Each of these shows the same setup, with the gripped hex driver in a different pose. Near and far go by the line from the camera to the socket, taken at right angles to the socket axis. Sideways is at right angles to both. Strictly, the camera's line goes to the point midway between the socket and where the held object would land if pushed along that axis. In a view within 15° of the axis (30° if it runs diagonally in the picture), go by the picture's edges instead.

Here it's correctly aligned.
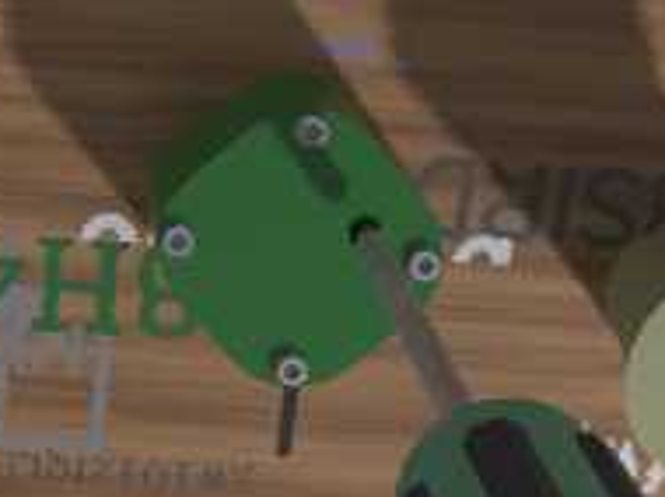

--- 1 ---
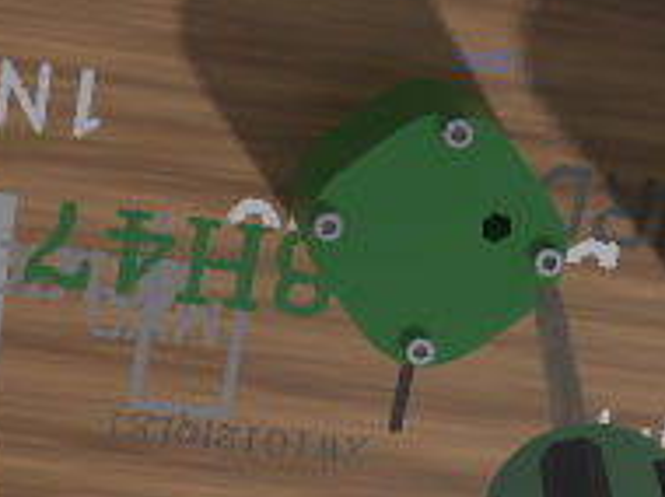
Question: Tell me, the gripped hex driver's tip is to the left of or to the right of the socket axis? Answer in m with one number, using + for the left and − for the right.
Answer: +0.0007
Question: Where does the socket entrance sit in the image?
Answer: (496, 227)
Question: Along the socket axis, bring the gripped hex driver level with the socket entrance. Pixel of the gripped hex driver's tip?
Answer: (492, 219)
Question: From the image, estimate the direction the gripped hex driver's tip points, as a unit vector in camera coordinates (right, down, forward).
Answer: [0.14, -0.35, 0.93]
